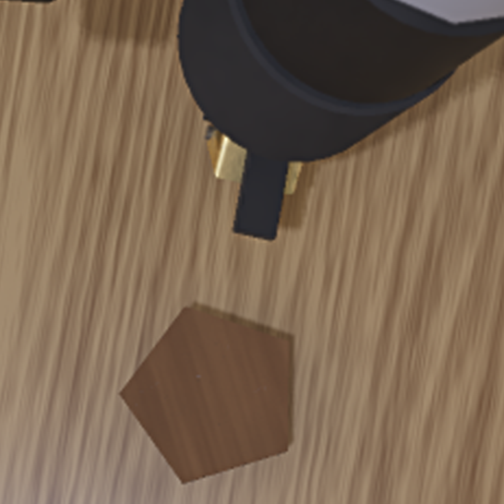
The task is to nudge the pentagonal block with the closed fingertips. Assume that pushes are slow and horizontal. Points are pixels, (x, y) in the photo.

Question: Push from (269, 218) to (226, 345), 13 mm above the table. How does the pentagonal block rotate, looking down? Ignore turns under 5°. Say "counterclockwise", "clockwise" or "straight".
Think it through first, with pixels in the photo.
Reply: In the photo, it goes mostly down.
The center of mass is at (212, 397).
The push's line passes through the center of mass.
Pushing down, through the center of mass, slides it with almost no turn.
Answer: straight
